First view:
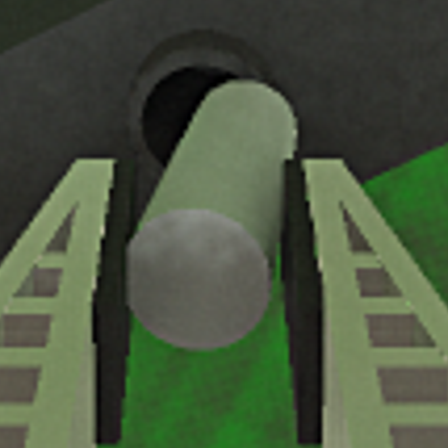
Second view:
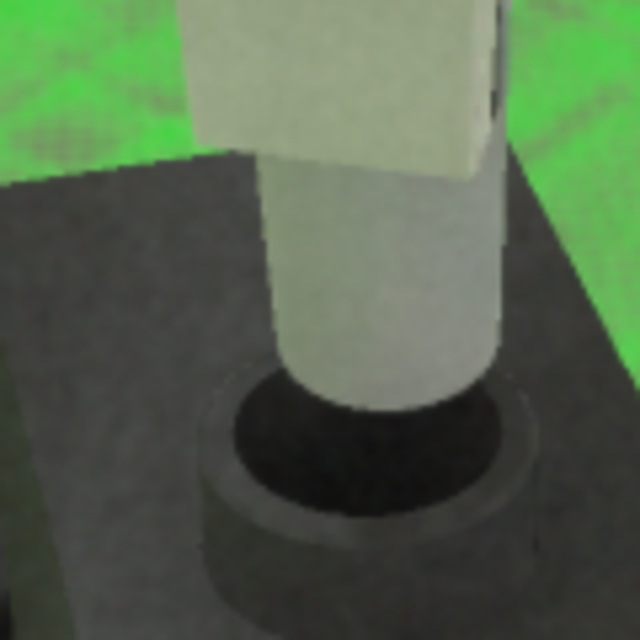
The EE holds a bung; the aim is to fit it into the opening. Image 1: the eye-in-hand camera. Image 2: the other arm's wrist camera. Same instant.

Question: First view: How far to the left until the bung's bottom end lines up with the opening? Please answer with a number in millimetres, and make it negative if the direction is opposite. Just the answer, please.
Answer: +4.8

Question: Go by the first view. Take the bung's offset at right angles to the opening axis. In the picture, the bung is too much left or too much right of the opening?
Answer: Too much right

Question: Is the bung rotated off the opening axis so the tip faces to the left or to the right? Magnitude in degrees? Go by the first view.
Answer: right, 5 deg

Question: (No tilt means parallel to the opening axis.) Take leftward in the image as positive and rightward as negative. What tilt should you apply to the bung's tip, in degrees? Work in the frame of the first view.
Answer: 5°

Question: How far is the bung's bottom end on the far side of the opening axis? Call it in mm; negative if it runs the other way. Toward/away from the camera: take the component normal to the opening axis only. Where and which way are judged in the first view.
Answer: -0.6

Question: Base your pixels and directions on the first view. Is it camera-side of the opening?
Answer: Yes.
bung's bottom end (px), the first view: (245, 129)
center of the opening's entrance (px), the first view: (201, 123)
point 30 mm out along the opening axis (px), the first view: (183, 238)
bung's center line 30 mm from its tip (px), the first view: (206, 247)
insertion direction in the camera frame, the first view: [0.05, -0.19, 0.98]
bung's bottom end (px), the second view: (388, 334)
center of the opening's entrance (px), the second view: (367, 429)
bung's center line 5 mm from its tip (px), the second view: (385, 256)
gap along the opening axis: 2.2 mm
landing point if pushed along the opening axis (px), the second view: (388, 369)
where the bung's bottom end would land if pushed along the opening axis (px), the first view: (245, 122)
